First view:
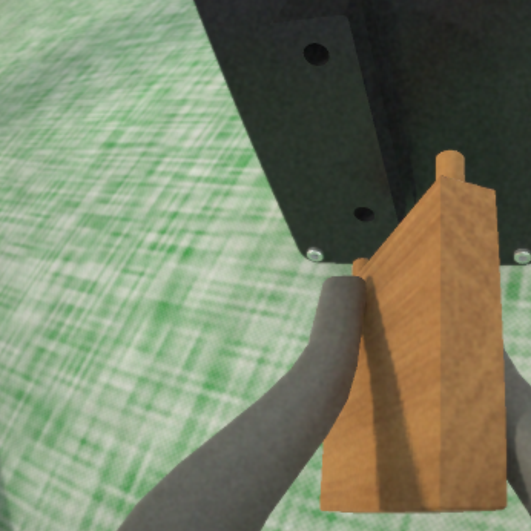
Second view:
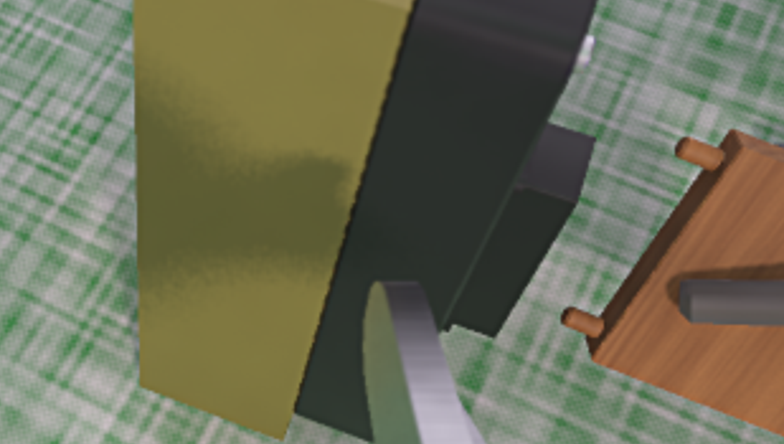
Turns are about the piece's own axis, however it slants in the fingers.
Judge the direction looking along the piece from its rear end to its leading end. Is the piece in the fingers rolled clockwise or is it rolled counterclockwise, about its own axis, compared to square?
clockwise
